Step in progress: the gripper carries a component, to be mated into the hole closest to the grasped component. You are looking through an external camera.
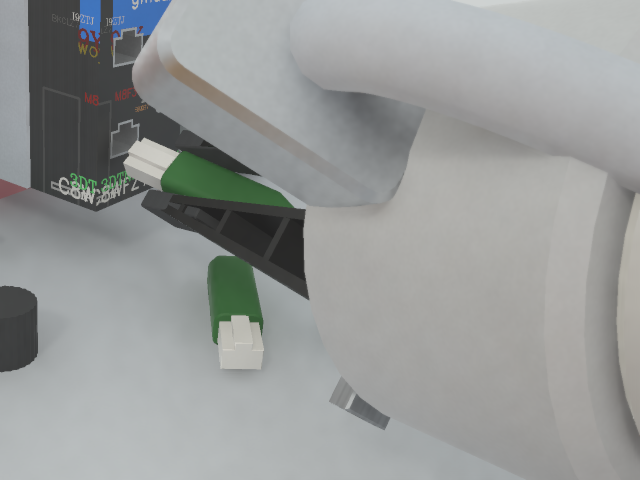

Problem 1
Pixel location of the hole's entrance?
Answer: (124, 140)
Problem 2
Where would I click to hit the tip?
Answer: (135, 156)
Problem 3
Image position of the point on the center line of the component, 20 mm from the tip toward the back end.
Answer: (187, 179)
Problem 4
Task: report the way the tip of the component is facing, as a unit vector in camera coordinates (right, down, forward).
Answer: [-0.88, -0.39, 0.26]
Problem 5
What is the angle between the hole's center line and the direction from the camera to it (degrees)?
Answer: 54
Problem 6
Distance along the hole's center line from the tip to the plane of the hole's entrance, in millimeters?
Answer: 4.5 mm
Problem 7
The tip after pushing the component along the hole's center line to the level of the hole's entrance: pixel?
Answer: (124, 152)
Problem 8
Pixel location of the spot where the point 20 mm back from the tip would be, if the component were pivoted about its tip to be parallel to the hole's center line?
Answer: (186, 173)
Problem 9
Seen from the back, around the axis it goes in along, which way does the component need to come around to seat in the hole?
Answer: Clockwise
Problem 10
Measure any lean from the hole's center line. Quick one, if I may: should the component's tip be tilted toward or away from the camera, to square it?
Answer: Away
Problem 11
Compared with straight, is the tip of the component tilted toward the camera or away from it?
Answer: The tip is tilted 6° toward the camera.
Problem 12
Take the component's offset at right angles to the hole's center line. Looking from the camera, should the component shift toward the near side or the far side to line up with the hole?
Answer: Near side
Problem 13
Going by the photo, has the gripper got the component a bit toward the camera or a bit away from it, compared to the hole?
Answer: A bit away from the camera, 1.6 mm.
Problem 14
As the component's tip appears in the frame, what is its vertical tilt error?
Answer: Tip tilted up
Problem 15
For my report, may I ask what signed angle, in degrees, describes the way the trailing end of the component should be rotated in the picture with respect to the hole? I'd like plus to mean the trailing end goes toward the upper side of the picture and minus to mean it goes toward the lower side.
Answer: +5°
